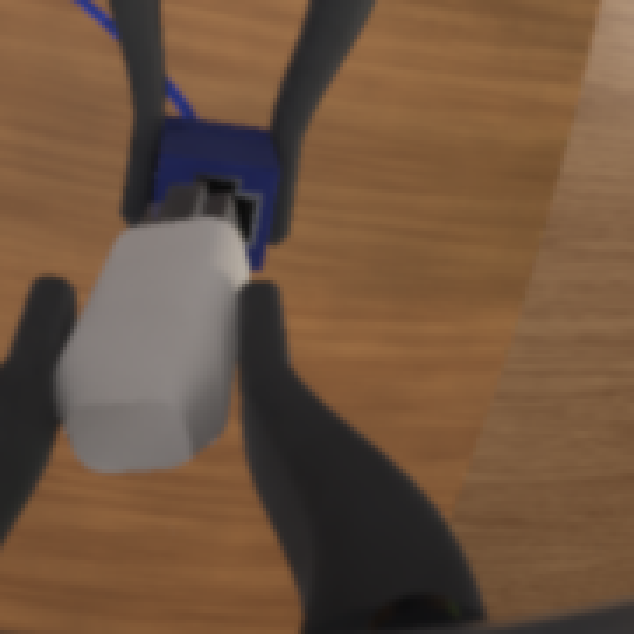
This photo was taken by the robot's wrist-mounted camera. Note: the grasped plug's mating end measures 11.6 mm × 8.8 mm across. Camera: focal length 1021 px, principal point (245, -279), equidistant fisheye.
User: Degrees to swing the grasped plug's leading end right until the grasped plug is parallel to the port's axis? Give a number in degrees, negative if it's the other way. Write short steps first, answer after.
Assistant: Leading end at (194, 217)
50 mm back along its center line: (136, 409)
If it were straight, that would be at (196, 386)
The difference has a component of 61.3 px left
At about 10.49 px/mm, that's 61.3 / 10.49 = 5.8 mm
Its tail end leans asin(5.8 / 50) = 7° that way, so its leading end points right
=> -7
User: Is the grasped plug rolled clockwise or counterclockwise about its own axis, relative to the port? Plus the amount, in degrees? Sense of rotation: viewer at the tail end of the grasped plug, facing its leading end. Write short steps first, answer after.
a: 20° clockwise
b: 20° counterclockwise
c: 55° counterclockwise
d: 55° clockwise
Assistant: Across its leading end, its midline runs from (155, 223) to (235, 211)
Matched to the port, that would run from (154, 210) to (235, 224)
So it's rolled about 20° counterclockwise
=> b
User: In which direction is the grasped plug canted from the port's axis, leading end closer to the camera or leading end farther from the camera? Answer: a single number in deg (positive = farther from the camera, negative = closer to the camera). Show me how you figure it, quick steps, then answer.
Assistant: Leading end at (194, 217)
50 mm back along its center line: (136, 409)
If it were straight, that would be at (196, 386)
The difference has a component of 24.3 px farther from the camera
At about 8.45 px/mm, that's 24.3 / 8.45 = 2.9 mm
Its tail end leans asin(2.9 / 50) = 3° that way, so its leading end points closer to the camera
=> -3
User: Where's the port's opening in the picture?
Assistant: (211, 215)
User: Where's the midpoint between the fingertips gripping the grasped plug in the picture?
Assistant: (156, 313)
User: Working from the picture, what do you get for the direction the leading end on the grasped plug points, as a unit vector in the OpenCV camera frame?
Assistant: [0.07, 0.08, 0.99]
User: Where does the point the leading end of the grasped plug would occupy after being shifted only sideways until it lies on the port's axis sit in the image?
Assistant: (212, 223)
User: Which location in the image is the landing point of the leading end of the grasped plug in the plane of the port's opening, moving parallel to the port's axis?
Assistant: (194, 209)
